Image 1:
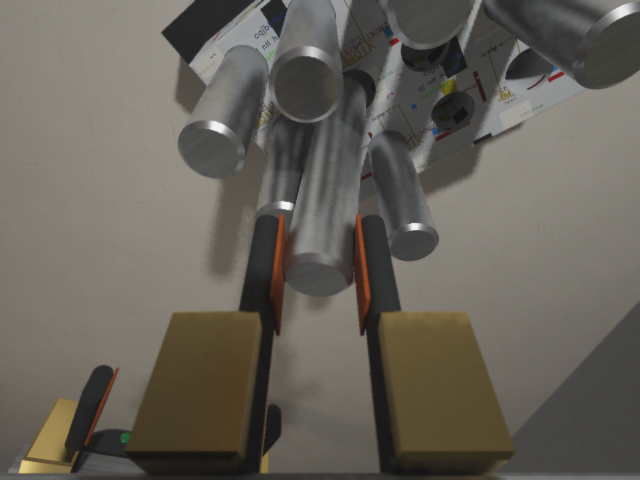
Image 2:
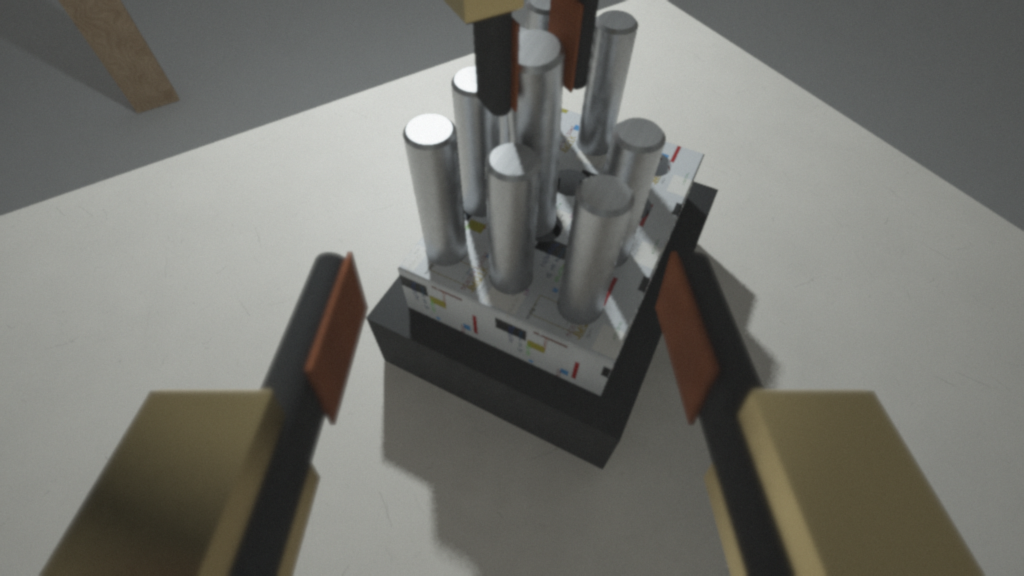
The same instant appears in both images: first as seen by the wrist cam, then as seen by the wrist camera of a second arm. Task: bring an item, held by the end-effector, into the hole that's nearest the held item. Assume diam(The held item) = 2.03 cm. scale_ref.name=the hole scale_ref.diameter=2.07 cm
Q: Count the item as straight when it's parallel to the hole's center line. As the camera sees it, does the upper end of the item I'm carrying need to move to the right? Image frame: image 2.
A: Yes

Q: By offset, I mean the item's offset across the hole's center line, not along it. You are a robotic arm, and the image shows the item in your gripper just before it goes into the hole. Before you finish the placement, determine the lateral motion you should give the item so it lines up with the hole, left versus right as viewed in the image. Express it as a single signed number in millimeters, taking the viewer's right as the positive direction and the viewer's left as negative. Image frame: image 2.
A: +4 mm

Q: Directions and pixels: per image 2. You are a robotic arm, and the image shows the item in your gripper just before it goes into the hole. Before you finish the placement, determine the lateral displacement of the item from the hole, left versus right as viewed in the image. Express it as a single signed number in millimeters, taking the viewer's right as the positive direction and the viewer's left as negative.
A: -4 mm

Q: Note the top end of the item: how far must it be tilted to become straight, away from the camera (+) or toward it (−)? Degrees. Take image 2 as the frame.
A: 9°

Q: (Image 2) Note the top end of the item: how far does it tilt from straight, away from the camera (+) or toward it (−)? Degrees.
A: -9°

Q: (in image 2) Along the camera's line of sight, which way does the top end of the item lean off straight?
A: Toward the camera

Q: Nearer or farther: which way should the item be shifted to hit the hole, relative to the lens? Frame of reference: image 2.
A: Farther
